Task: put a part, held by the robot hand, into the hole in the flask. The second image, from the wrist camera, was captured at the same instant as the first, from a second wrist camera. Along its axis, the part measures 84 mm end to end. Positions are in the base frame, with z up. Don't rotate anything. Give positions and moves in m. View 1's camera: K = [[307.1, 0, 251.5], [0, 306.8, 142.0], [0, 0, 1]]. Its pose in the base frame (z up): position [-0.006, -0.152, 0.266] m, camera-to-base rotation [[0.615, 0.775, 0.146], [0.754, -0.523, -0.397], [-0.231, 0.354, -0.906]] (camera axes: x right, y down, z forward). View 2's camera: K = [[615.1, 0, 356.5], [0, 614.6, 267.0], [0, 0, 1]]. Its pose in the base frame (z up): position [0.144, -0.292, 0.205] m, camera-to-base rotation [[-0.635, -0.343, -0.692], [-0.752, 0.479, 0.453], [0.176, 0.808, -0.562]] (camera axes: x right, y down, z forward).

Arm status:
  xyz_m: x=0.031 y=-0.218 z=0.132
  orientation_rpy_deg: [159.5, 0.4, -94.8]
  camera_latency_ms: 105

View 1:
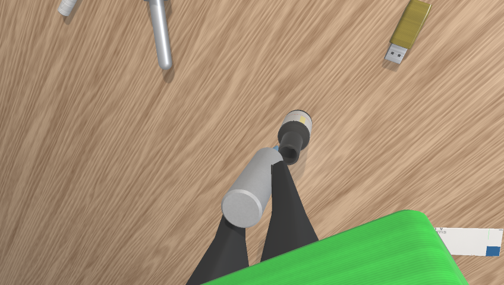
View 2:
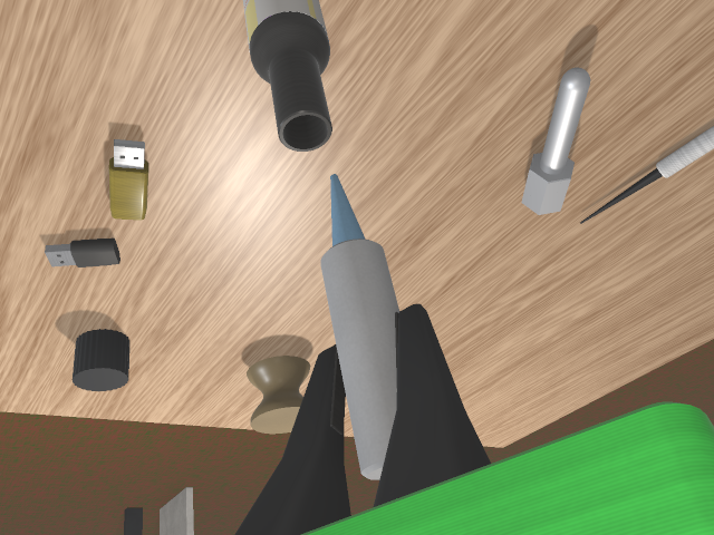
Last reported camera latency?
105 ms
